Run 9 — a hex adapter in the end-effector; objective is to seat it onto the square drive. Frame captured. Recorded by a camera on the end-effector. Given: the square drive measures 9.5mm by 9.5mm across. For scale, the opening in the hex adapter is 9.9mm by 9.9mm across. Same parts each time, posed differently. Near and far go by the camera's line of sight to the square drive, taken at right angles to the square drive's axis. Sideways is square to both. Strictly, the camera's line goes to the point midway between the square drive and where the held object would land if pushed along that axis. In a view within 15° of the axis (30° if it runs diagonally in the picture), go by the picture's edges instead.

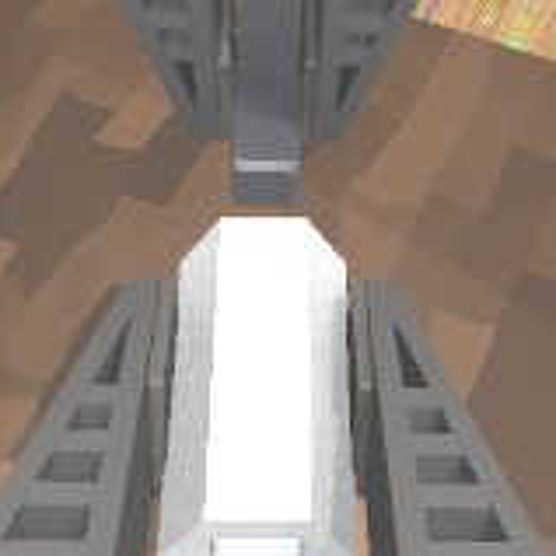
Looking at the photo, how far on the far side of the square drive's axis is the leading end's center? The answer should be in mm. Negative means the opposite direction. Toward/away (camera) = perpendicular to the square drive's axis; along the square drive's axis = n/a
0

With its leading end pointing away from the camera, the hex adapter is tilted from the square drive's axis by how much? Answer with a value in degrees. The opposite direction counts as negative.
0
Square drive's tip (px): (264, 189)

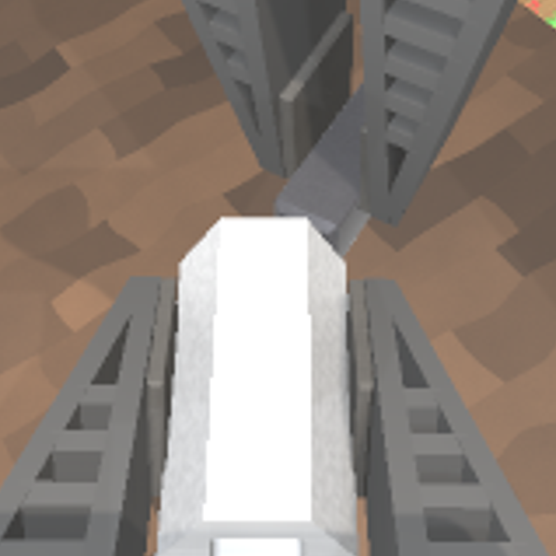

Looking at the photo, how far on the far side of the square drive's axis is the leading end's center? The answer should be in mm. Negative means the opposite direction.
1
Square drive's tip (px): (301, 240)

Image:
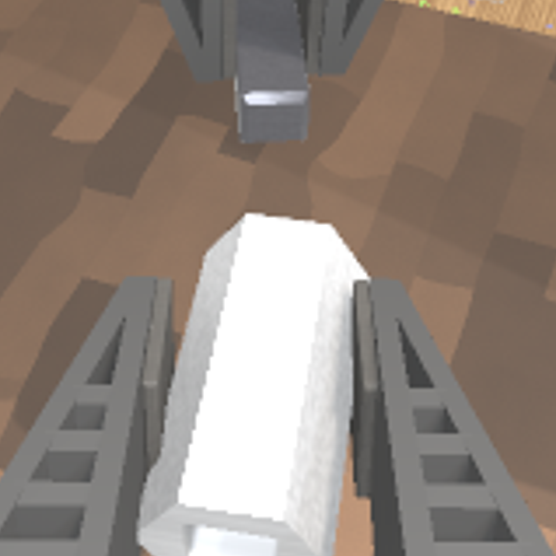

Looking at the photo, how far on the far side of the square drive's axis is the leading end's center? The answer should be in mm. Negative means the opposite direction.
9

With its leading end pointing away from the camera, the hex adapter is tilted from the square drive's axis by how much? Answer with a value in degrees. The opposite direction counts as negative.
2
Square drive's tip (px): (274, 123)
